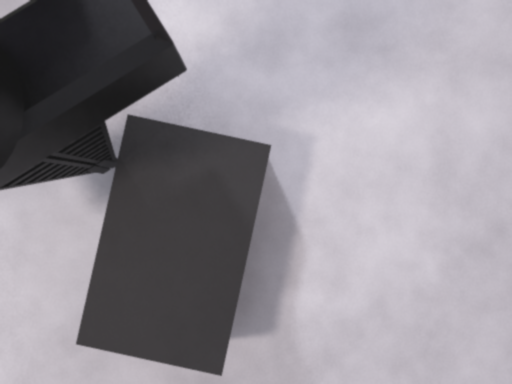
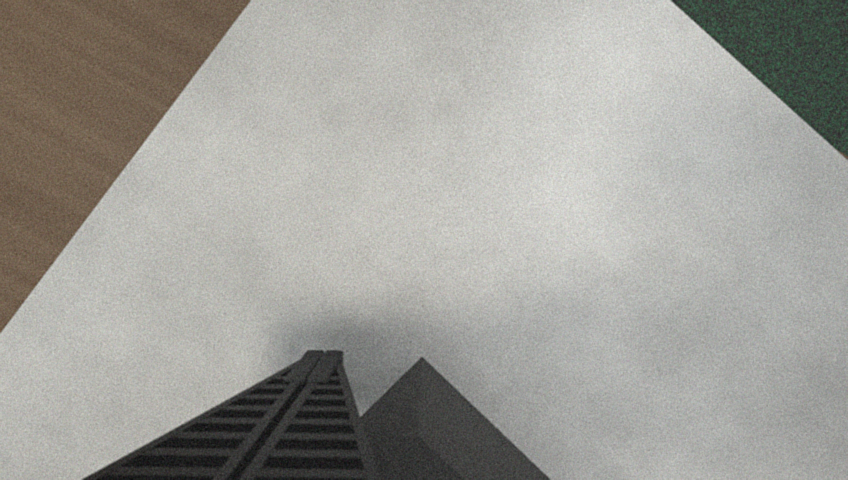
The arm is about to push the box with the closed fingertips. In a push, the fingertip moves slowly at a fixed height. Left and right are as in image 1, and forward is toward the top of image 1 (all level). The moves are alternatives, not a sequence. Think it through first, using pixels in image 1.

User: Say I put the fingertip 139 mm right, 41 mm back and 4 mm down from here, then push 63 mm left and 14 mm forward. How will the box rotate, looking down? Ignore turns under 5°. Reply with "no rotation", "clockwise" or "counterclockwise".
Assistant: Center of mass: [183, 239]
Path: [328, 225] to [228, 203]
Looking along the push, its line passes 25 mm right of the center of mass.
Pushing on the right turns it counterclockwise.
Answer: counterclockwise

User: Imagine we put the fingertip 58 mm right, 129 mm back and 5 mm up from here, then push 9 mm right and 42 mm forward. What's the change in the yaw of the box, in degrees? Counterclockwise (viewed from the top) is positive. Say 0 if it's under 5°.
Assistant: Center of mass: [183, 239]
Path: [196, 372] to [212, 303]
Looking along the push, its line passes 23 mm right of the center of mass.
Pushing on the right turns it counterclockwise.
Answer: 16

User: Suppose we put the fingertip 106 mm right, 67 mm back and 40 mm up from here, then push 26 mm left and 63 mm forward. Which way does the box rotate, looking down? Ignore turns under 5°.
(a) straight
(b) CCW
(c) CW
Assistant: Center of mass: [183, 239]
Path: [279, 281] to [230, 160]
Looking along the push, its line passes 42 mm right of the center of mass.
Pushing on the right turns it counterclockwise.
Answer: b

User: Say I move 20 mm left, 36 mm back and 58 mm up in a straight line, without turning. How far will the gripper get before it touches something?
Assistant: Path of the gripper's tip: [105, 159] to [18, 221]
Height above the table: 10 mm to 68 mm
Nothing is in the way.
Answer: All the way
